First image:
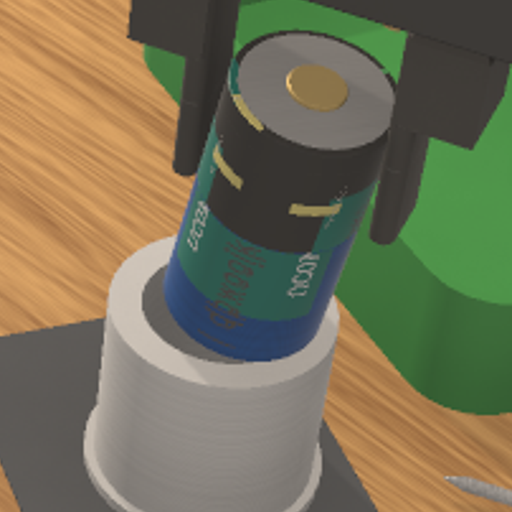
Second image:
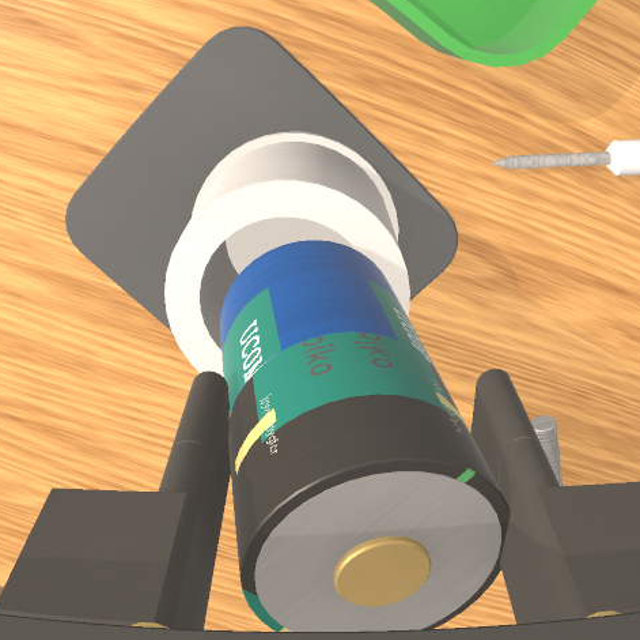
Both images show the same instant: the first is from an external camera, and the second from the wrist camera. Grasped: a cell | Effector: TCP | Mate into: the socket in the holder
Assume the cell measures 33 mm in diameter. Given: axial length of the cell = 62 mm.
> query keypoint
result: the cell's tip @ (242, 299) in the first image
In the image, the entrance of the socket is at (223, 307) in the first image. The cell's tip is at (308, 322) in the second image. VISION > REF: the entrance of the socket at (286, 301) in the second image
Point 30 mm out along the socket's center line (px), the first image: (239, 195)
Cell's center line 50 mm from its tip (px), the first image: (302, 131)
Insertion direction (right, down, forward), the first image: [0.00, 0.78, 0.63]
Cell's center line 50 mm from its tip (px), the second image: (363, 506)
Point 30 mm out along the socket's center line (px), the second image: (278, 376)
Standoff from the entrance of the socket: 6 mm
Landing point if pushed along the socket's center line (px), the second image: (309, 310)
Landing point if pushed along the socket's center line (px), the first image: (239, 319)
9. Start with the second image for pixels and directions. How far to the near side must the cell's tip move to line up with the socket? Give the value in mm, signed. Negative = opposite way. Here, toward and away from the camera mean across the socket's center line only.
+1
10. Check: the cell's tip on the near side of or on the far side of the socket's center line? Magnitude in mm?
Far side, 1 mm
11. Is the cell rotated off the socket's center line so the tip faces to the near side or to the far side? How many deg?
Near side, 4°
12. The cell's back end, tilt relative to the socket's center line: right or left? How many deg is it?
Right, 9°
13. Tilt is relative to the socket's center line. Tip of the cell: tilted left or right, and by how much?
Left by 9°
